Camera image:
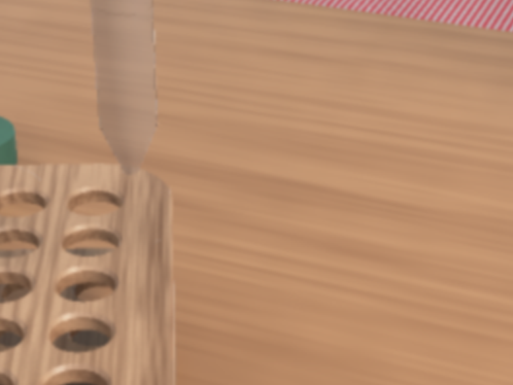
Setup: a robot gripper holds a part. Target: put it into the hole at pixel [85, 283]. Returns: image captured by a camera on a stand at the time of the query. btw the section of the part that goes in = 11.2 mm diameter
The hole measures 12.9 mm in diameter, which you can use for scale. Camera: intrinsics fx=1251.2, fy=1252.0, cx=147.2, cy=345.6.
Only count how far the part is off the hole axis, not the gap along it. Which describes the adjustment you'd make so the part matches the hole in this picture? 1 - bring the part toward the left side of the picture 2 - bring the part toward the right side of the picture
1
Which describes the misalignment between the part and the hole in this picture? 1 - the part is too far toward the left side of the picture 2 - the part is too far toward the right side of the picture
2
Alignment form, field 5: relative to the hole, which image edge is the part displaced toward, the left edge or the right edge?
Right edge
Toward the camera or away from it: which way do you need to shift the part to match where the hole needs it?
Away
